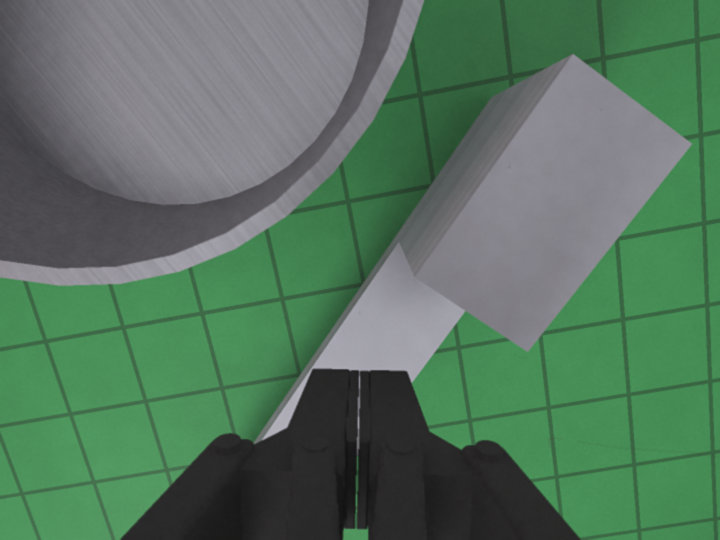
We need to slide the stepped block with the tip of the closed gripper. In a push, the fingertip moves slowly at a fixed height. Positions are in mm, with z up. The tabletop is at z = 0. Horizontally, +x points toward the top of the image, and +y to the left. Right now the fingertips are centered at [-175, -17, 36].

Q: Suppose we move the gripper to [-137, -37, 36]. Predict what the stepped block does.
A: It slides along with almost no turn.

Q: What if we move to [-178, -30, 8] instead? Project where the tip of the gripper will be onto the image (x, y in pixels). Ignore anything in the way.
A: [403, 371]

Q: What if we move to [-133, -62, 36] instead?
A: [554, 240]
